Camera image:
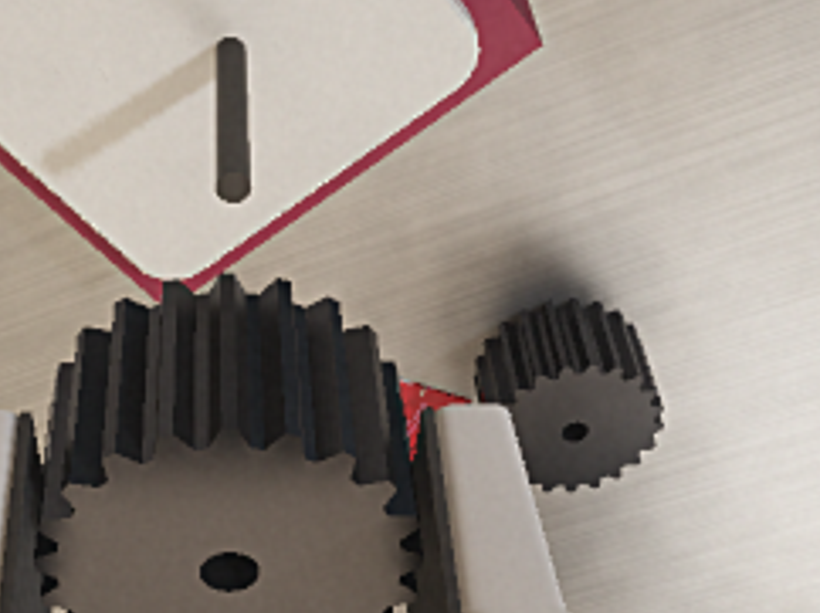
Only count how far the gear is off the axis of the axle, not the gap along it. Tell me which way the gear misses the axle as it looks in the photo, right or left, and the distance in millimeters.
Left, 1.2 millimeters
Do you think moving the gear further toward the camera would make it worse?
Yes
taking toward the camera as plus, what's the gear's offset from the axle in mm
+9.3 mm
